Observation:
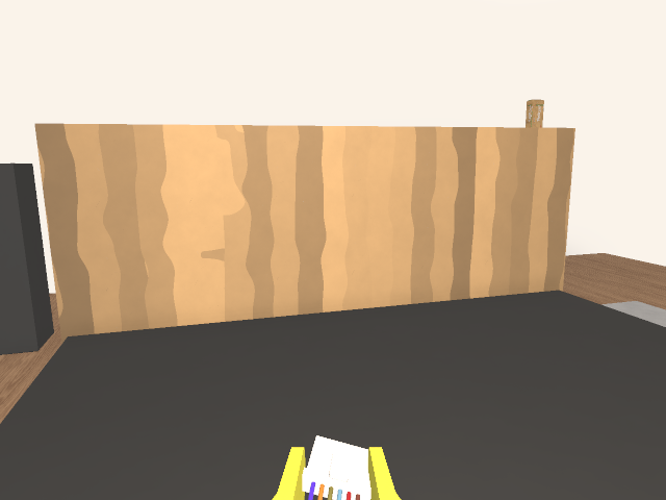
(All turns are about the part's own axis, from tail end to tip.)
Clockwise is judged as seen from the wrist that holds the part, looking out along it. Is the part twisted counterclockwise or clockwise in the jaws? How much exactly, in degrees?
Clockwise, 14°
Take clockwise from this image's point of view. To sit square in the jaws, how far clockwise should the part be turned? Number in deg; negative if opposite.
-14
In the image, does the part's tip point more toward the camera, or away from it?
Away
